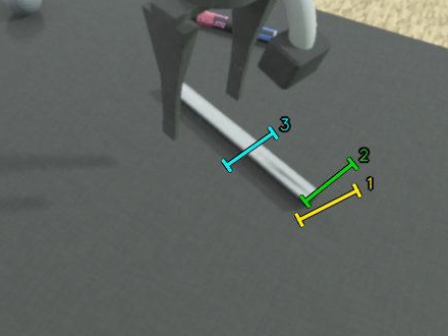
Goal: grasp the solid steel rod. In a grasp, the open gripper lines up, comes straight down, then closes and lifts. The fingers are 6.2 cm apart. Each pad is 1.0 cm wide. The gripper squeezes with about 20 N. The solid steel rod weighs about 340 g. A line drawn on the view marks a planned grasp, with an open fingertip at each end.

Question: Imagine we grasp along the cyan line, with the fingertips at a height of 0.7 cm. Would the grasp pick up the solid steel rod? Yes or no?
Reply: Yes
